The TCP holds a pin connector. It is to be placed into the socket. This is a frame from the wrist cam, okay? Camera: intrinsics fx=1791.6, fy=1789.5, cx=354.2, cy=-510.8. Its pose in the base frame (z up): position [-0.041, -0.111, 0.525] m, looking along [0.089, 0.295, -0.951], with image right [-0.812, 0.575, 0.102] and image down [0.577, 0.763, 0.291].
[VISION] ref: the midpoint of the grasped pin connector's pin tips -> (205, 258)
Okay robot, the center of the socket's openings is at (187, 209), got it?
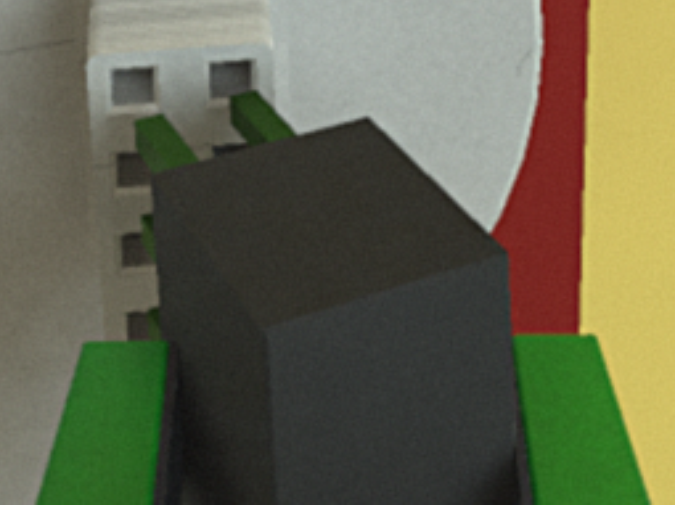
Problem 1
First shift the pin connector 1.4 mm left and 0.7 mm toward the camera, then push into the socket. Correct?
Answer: No. Swing the pin connector's rear end 19° left and 11° away from the camera, pivoting on its leading end. Then make that move, and push it straight in.

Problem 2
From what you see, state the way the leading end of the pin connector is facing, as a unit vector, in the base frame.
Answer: [0.36, -0.05, -0.93]

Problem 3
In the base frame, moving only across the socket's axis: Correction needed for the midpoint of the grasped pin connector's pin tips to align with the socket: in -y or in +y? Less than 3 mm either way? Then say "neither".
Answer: neither

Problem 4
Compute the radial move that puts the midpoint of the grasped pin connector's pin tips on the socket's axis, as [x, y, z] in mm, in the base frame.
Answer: [0.7, -1.3, 0.0]

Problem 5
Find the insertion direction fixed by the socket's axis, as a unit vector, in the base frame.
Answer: [0.00, 0.00, -1.00]

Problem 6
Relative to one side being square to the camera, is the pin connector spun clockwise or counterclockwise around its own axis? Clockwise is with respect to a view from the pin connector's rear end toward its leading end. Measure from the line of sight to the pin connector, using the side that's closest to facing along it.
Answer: Clockwise
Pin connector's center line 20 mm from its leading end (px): (302, 395)
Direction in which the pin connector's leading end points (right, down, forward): [-0.42, -0.10, 0.90]
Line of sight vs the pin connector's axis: 35°
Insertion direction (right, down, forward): [-0.10, -0.29, 0.95]
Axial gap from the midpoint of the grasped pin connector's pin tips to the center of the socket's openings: 5.2 mm
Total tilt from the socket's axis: 22°
